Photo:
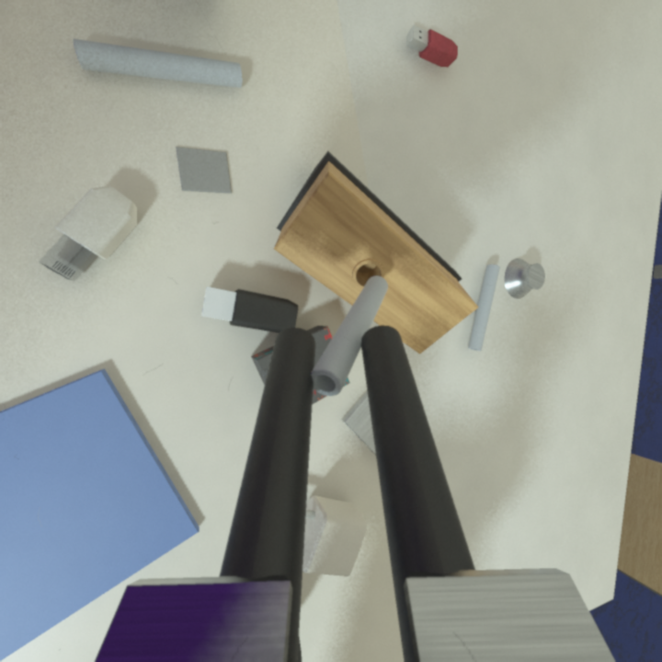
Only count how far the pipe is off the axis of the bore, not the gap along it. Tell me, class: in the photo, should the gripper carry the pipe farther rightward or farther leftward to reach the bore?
It should carry it farther leftward.

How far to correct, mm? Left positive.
3 mm

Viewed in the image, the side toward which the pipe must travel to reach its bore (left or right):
Left

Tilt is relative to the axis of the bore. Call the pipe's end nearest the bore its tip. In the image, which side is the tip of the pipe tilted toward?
Right

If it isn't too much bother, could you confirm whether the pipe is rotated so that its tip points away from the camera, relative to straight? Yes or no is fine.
Yes

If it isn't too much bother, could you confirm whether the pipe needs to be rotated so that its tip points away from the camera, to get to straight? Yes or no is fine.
No

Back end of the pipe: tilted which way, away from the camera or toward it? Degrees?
Toward the camera, 8°
